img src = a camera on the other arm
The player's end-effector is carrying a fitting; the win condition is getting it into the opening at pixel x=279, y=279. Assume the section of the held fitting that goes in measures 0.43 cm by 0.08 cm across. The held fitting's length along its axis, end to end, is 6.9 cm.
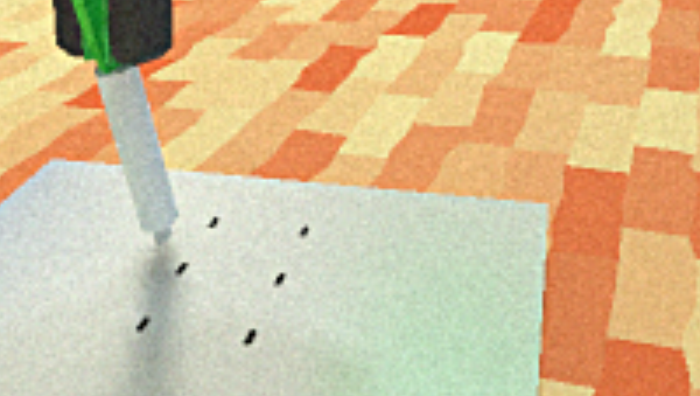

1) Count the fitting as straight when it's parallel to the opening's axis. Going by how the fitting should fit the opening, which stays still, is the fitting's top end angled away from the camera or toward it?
The top end is angled 11 degrees toward the camera.

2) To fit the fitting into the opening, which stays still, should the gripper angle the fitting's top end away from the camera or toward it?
Angle the top end 11 degrees away from the camera.

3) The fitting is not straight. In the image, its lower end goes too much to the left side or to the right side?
right

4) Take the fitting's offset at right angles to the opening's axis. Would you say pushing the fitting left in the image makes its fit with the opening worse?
Yes

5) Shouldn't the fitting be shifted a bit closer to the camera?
Yes

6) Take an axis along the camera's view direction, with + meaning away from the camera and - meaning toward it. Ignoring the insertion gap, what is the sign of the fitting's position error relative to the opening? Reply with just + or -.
+
